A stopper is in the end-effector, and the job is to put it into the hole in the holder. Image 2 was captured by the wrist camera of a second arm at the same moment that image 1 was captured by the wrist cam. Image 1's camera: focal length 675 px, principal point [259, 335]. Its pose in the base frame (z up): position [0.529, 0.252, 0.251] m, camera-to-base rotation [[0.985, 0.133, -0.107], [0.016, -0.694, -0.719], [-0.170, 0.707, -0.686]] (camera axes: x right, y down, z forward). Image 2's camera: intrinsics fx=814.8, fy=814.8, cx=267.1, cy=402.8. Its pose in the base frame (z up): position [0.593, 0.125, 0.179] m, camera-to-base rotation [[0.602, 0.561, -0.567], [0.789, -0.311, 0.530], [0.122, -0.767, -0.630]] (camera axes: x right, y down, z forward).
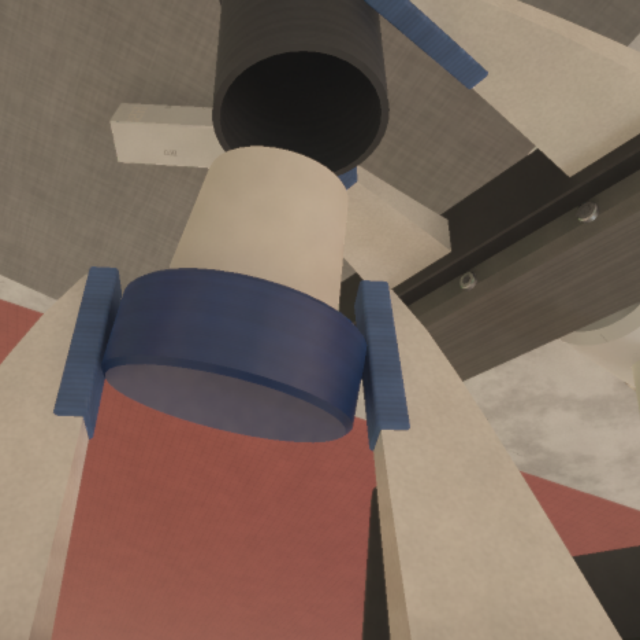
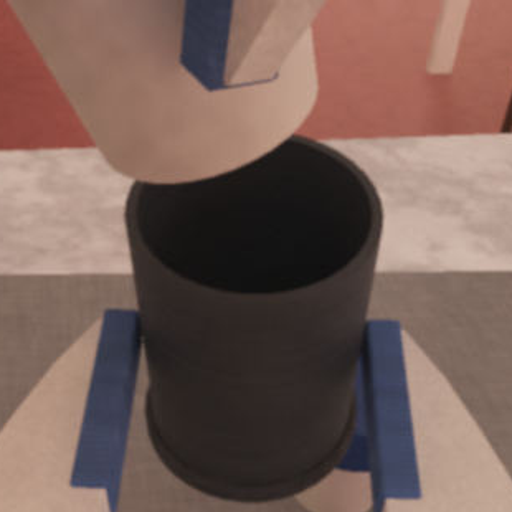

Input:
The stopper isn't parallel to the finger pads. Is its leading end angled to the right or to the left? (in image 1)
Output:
right
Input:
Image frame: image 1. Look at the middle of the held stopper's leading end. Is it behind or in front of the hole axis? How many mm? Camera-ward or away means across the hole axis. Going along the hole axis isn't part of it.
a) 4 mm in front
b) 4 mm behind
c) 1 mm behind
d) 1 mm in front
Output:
b
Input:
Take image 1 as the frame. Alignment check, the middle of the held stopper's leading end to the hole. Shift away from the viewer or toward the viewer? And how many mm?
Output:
4 mm toward
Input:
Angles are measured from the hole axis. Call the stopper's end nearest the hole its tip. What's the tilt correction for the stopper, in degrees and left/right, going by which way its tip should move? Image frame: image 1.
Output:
12° left
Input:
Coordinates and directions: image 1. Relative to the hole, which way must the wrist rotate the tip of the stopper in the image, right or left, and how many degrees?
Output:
Left, 12 degrees
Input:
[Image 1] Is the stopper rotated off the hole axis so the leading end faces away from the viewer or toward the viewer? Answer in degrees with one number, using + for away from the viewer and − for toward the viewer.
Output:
-11
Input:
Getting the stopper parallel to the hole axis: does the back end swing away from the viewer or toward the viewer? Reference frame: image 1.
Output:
toward
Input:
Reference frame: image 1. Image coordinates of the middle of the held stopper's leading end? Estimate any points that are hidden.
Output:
[277, 190]
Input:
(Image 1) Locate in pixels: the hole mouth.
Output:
[300, 121]
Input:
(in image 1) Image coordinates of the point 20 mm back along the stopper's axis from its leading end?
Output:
[254, 287]
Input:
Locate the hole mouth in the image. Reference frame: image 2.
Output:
[254, 208]
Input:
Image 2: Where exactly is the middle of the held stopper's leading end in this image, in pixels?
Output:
[206, 109]
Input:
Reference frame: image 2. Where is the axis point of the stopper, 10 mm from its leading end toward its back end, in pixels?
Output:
[178, 28]
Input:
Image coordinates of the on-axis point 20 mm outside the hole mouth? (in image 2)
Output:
[256, 66]
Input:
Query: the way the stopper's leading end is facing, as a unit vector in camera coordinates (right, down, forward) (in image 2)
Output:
[0.25, 0.60, 0.76]
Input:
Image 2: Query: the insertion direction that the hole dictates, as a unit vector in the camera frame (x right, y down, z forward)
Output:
[-0.03, 0.59, 0.81]
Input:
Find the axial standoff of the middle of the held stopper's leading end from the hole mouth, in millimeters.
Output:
14
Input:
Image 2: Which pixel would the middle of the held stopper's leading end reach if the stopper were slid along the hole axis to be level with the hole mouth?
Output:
[210, 203]
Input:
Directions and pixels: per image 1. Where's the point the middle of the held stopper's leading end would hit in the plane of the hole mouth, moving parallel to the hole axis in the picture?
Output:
[278, 137]
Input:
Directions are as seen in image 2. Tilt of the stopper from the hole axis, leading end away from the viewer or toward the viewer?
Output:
toward
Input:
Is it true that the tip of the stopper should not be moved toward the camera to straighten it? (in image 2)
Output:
Yes
